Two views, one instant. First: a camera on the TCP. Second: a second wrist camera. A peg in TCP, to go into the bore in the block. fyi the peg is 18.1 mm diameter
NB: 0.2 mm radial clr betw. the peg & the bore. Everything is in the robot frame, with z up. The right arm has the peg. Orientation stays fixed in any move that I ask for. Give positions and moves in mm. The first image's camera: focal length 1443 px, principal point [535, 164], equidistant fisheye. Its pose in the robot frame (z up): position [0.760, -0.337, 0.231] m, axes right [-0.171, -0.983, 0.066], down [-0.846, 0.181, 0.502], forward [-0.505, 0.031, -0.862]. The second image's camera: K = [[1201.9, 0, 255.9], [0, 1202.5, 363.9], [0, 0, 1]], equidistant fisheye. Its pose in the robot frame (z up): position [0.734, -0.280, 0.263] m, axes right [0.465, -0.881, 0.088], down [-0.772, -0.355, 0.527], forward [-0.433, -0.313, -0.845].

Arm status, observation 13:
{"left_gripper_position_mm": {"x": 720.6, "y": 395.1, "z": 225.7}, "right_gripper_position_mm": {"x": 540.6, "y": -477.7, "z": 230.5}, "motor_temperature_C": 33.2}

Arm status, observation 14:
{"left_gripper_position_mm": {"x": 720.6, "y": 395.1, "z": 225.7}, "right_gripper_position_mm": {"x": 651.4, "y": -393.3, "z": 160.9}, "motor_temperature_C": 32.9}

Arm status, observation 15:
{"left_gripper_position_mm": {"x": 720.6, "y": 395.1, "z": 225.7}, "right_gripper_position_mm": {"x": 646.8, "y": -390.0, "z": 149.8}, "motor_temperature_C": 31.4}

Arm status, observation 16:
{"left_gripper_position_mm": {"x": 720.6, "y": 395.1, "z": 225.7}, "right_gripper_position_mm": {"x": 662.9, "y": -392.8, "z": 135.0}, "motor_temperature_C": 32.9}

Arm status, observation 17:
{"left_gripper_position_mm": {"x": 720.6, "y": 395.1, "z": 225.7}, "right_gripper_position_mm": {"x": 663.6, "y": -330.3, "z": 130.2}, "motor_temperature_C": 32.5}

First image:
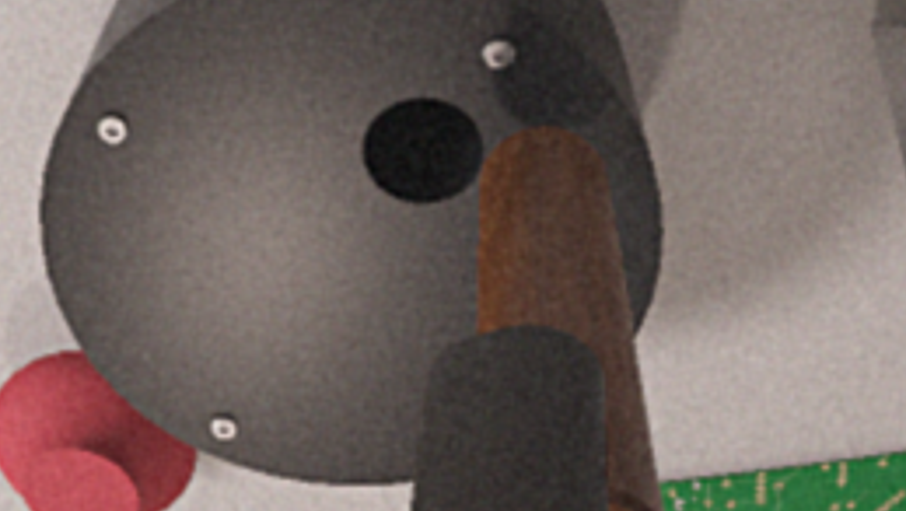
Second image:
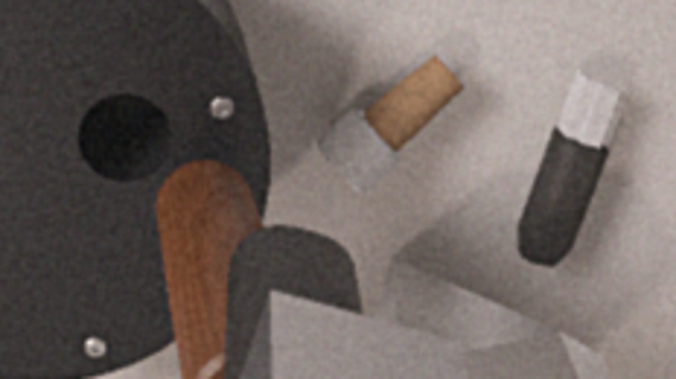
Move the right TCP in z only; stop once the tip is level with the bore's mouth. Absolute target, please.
{"x": 663.6, "y": -330.3, "z": 117.1}
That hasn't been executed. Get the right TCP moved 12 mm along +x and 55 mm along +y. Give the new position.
{"x": 675.6, "y": -275.3, "z": 130.2}
